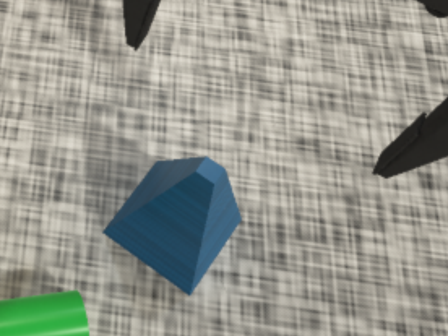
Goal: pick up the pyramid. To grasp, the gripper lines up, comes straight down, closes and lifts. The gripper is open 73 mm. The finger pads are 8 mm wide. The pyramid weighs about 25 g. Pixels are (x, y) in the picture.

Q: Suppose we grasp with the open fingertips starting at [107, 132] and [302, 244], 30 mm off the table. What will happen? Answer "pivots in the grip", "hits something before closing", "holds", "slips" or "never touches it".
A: holds
